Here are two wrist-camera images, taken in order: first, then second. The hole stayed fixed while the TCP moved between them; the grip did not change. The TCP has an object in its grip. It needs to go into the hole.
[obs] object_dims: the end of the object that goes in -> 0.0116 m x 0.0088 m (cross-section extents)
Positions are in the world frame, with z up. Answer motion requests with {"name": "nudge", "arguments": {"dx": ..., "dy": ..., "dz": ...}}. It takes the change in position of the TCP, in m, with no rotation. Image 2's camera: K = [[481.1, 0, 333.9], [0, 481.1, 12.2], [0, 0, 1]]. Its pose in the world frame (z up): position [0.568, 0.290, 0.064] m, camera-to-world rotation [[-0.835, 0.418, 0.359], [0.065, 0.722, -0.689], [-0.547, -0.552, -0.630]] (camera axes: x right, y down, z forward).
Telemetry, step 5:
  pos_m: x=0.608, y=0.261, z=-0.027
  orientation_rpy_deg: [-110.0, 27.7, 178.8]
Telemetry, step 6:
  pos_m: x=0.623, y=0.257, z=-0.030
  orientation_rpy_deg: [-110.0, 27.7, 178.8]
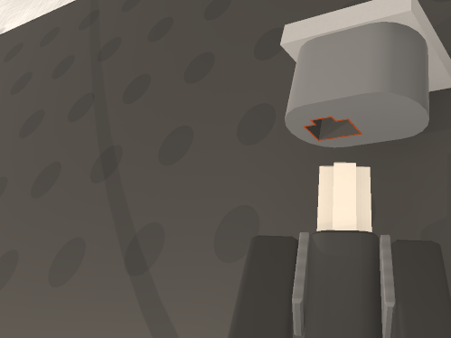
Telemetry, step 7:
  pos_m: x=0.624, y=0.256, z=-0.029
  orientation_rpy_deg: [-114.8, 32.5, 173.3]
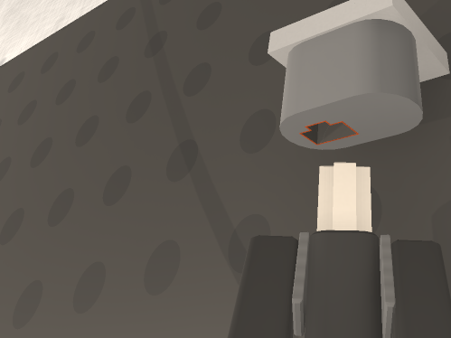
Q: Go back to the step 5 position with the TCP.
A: {"name": "nudge", "arguments": {"dx": -0.016, "dy": 0.005, "dz": 0.002}}
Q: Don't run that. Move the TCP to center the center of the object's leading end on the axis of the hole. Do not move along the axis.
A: {"name": "nudge", "arguments": {"dx": 0.004, "dy": 0.000, "dz": 0.002}}
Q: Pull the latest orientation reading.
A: [-114.8, 32.5, 173.3]
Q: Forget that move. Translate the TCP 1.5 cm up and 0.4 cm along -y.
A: {"name": "nudge", "arguments": {"dx": 0.000, "dy": -0.004, "dz": 0.015}}
